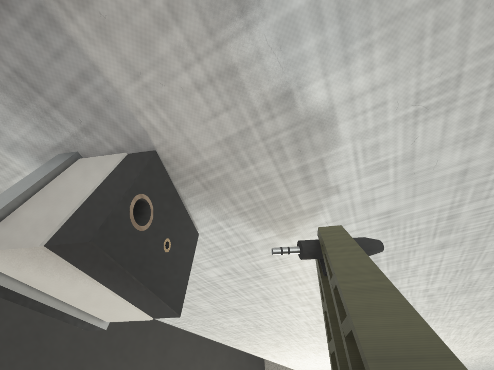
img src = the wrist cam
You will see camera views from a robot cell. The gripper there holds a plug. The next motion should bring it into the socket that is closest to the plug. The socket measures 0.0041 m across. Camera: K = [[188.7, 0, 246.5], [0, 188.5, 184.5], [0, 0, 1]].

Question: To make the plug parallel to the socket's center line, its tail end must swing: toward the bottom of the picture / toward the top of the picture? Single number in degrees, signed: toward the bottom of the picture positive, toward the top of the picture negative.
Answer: -1.7
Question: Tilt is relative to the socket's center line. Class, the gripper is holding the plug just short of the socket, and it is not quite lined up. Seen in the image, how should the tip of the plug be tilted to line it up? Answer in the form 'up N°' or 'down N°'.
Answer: down 1.7°
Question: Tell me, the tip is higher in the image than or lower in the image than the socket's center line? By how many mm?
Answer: 6.9 mm lower
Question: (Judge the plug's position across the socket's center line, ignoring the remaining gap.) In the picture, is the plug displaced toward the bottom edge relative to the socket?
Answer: Yes
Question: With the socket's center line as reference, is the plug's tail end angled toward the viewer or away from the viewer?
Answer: away
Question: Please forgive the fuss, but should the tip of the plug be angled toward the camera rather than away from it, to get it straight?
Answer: No
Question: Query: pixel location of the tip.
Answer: [271, 251]
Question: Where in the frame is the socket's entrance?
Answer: [167, 245]
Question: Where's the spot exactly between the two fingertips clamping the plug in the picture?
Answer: [326, 239]
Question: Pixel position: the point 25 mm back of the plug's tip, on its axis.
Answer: [321, 248]
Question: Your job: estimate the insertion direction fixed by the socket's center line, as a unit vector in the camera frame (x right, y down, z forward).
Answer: [-0.99, 0.11, 0.09]
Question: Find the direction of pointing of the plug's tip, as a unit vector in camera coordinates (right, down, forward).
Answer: [-1.00, 0.03, -0.06]
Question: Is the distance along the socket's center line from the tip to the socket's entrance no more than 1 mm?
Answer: no
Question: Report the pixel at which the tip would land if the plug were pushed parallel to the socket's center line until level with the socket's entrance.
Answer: [165, 259]
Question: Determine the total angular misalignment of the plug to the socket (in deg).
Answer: 9.7
